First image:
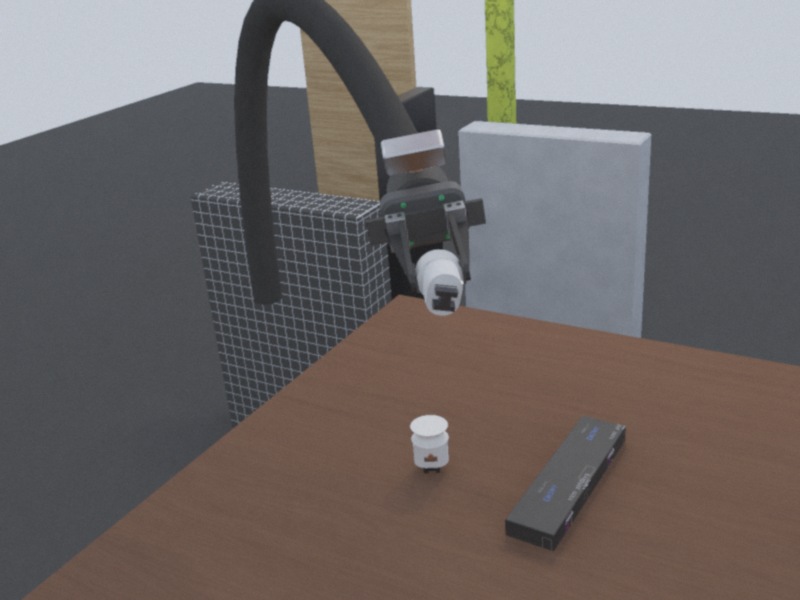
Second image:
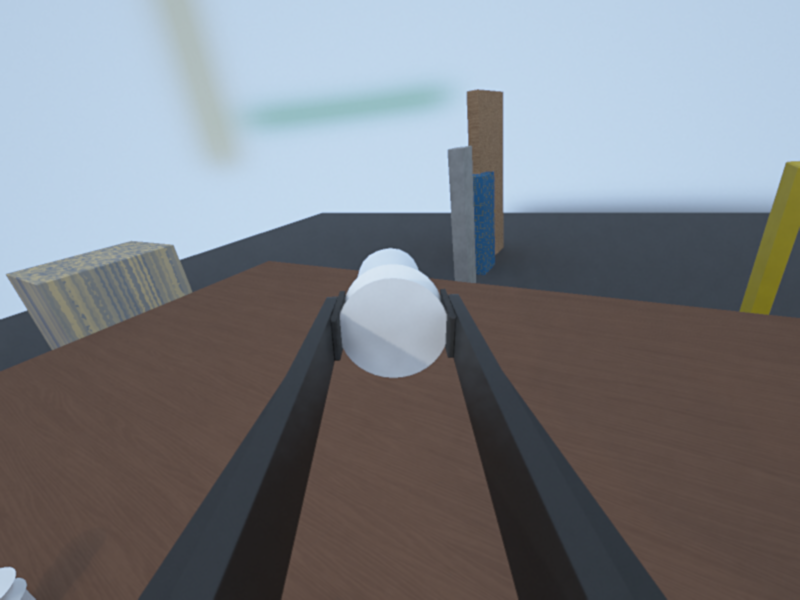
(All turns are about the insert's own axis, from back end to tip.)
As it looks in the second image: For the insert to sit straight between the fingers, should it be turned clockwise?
Yes

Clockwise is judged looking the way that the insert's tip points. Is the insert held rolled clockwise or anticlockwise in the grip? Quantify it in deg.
Anticlockwise, 18 degrees

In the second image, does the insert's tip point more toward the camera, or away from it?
Away
